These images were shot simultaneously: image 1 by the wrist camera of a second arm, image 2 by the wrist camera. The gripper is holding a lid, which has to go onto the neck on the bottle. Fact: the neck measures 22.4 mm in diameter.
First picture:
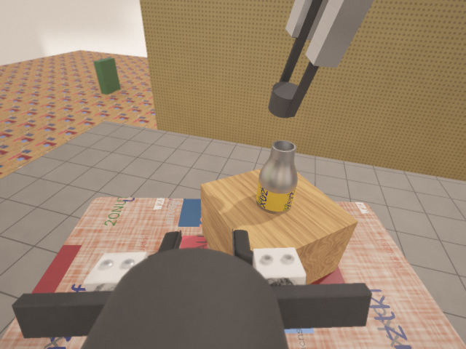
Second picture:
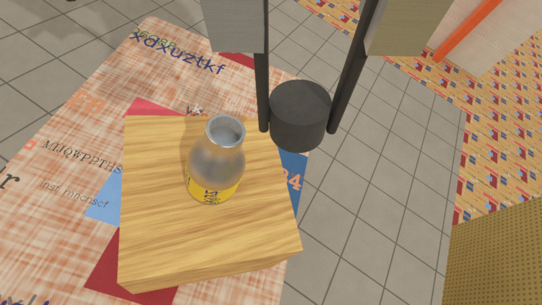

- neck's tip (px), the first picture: (284, 145)
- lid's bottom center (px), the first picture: (281, 109)
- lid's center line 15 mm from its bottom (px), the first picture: (285, 95)
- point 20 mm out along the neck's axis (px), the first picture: (287, 125)
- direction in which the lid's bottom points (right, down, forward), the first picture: [-0.09, 0.61, 0.79]
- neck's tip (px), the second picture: (226, 129)
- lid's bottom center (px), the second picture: (296, 130)
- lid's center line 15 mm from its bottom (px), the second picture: (299, 110)
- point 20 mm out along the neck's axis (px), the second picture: (232, 106)
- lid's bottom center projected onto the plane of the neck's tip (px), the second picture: (282, 152)
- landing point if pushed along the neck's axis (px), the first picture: (278, 129)
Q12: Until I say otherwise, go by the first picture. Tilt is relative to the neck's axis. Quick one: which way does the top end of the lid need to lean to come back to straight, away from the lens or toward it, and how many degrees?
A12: Away from the lens, 16°
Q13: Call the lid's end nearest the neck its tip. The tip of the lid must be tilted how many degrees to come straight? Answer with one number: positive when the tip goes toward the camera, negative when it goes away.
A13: +16°
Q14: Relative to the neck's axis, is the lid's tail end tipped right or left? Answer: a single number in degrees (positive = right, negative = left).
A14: 6
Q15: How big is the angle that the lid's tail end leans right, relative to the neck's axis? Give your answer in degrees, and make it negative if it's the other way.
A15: 6
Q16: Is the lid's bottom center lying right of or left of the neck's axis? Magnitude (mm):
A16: 7.8 mm left
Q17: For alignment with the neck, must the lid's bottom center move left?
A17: no
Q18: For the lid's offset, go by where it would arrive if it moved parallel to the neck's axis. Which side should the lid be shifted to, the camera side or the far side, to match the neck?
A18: The camera side, 32.8 mm.
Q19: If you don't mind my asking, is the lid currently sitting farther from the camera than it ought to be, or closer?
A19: farther
